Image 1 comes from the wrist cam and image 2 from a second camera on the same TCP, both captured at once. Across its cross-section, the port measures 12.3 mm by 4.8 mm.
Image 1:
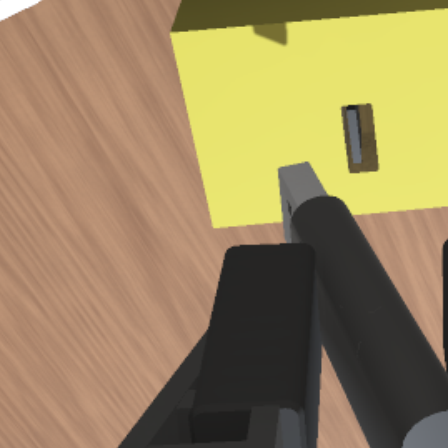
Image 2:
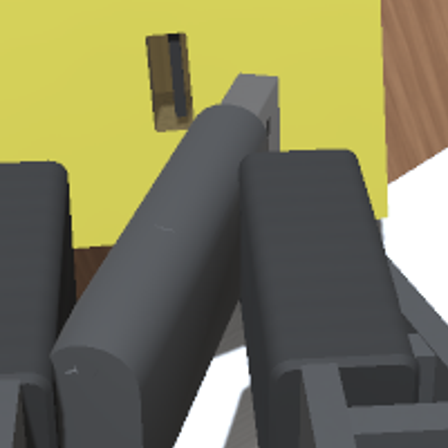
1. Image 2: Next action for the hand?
Tilt the grasped USB plug's rear end 18° to the right, pivoting on its tip. Turn it 4° anticlockwise, as seen from its rear end. Shift the grasped USB plug 9 mm to the left. Then slide it straight in.
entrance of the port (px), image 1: (360, 139)
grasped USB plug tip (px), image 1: (296, 199)
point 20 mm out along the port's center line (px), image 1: (362, 215)
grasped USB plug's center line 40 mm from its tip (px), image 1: (394, 387)
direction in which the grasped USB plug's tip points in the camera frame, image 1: [-0.38, -0.46, 0.80]
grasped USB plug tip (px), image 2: (259, 125)
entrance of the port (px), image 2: (170, 83)
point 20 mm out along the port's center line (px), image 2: (174, 156)
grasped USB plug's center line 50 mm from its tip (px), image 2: (104, 416)
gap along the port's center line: 15 mm
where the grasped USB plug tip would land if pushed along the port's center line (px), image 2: (248, 74)
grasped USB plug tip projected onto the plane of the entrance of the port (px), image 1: (300, 145)
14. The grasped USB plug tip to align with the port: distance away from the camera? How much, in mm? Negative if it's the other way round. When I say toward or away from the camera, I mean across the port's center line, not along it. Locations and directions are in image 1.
-1
